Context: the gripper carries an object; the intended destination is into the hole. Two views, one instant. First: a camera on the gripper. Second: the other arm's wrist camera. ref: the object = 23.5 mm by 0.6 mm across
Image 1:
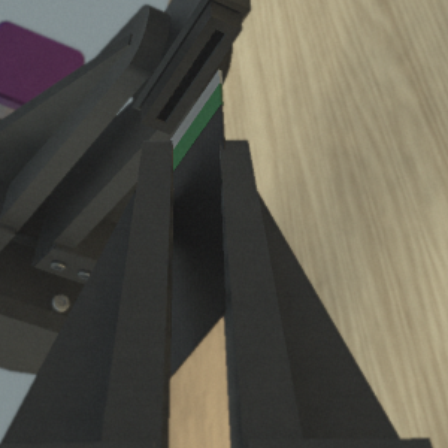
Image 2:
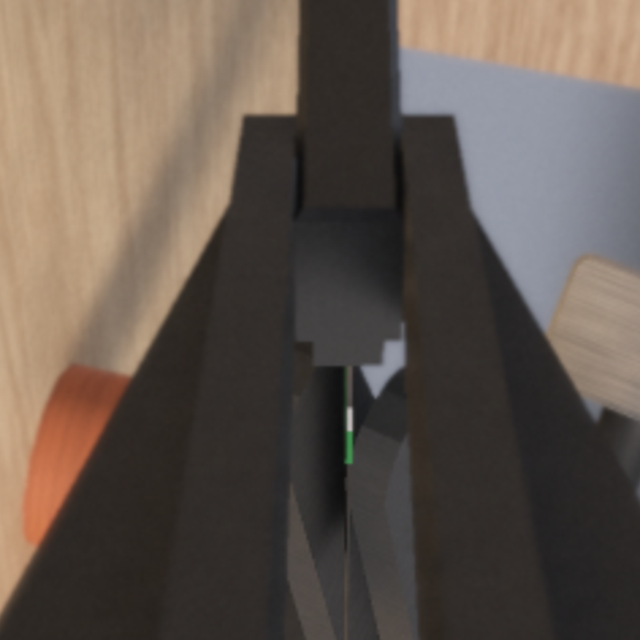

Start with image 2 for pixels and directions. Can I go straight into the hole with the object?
Yes. It's lined up and straight, so push it straight in.
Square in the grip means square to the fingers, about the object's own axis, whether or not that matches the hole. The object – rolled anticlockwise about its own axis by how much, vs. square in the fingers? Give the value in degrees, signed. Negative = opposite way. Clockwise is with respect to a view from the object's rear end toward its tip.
-29
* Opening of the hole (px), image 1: (189, 78)
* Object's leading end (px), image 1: (189, 114)
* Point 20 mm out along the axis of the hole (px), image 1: (190, 145)
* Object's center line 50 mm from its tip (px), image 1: (193, 327)
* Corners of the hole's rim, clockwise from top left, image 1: (216, 30), (225, 34), (165, 122), (156, 119)
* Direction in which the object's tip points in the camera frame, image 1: [-0.03, -0.61, 0.80]
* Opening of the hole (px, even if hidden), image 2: (348, 247)
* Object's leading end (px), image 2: (349, 315)
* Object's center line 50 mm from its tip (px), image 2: (346, 561)
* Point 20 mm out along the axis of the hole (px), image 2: (347, 364)
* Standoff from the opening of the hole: 11.5 mm
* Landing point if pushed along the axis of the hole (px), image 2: (350, 246)
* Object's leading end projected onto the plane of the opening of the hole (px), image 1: (189, 77)
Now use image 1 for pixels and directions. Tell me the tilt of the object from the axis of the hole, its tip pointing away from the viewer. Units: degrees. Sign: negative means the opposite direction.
0
